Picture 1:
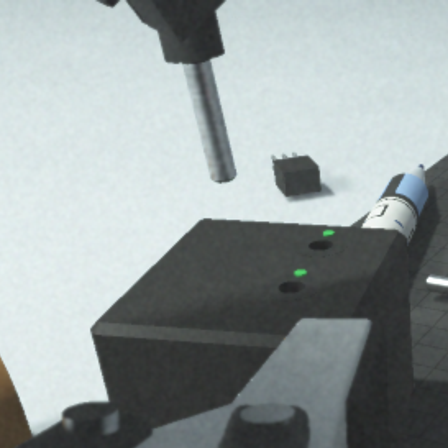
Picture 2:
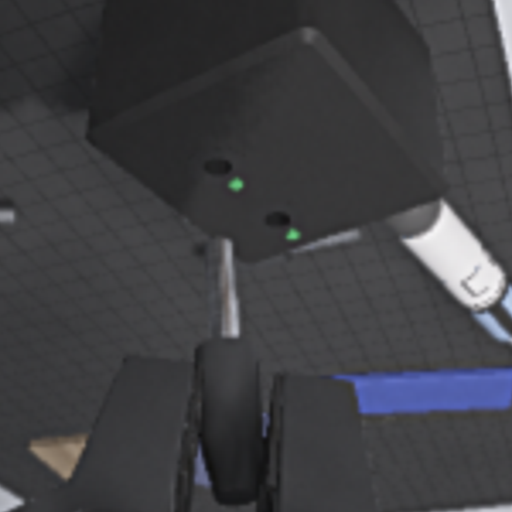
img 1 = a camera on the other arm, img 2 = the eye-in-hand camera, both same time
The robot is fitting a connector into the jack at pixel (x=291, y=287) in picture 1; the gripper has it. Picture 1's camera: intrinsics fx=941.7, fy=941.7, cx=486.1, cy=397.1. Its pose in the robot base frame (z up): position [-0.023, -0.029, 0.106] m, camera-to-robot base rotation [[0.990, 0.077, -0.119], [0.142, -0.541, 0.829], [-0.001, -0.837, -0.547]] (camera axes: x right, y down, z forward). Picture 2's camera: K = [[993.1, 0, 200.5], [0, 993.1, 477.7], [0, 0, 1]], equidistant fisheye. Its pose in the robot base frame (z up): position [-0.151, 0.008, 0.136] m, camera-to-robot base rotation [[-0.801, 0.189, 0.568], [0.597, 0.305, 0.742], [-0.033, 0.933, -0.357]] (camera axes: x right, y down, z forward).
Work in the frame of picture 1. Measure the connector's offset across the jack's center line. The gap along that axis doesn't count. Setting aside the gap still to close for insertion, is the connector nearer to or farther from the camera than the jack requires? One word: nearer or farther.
nearer

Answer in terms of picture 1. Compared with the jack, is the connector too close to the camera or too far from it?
Too close

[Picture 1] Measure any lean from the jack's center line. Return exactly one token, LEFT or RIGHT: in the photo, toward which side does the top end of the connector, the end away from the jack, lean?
LEFT

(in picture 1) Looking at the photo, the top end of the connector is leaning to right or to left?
left

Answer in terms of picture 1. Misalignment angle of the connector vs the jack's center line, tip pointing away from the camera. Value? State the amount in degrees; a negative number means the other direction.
-3.2

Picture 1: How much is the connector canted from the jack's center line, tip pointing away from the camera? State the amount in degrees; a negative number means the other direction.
-3.2

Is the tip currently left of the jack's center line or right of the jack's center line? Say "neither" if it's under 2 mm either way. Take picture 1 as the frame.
left

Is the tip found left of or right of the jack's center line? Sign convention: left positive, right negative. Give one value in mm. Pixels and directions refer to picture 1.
+8.0
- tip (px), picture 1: [224, 180]
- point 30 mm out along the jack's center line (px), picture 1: [268, 109]
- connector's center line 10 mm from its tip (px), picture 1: [208, 113]
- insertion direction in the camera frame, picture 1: [0.00, 0.84, 0.55]
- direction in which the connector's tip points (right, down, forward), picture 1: [0.09, 0.85, 0.52]
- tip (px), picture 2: [217, 242]
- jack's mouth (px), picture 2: [217, 167]
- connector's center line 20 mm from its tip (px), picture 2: [226, 365]
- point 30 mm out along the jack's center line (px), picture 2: [212, 329]
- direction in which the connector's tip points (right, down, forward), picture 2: [-0.05, -0.92, 0.39]
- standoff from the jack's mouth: 21.1 mm
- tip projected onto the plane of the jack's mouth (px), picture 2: [220, 130]
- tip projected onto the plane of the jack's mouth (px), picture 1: [244, 304]

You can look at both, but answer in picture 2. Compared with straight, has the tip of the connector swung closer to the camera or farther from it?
farther
